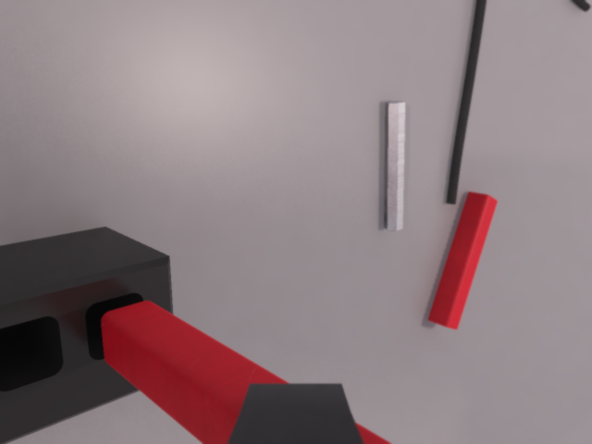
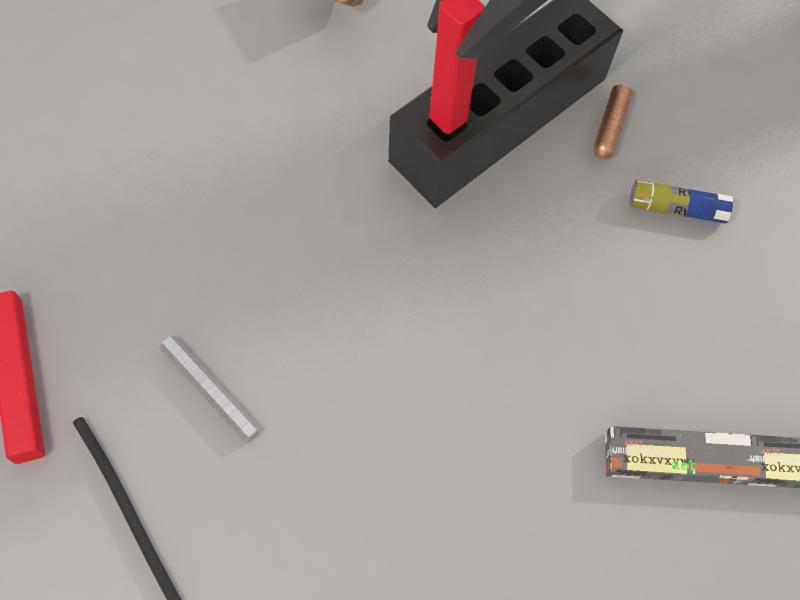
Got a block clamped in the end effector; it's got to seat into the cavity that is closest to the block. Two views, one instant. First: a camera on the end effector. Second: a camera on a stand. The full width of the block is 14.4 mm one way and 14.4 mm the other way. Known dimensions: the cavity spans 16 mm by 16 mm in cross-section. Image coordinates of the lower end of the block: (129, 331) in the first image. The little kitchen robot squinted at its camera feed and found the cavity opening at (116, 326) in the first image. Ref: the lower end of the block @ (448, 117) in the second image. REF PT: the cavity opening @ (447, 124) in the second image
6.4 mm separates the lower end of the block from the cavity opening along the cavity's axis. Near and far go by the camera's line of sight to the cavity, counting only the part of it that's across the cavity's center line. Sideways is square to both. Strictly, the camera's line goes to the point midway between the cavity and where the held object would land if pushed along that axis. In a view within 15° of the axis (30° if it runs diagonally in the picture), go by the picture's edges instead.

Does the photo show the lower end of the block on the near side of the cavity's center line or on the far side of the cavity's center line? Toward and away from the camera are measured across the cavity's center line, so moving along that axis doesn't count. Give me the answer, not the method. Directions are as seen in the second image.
near side
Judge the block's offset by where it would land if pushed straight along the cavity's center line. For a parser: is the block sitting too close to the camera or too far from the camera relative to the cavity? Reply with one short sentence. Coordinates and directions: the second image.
It is too close to the camera.
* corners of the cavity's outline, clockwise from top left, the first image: (84, 306), (142, 290), (146, 344), (90, 363)
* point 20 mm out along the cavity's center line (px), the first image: (153, 353)
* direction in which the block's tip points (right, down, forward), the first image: [-0.68, -0.19, 0.71]
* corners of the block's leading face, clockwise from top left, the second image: (428, 116), (449, 101), (468, 119), (447, 134)
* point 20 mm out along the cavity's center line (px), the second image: (450, 100)
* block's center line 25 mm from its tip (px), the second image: (452, 87)
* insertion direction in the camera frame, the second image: [-0.03, 0.40, 0.92]
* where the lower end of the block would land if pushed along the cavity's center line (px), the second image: (447, 125)
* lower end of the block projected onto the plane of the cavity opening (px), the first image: (118, 323)
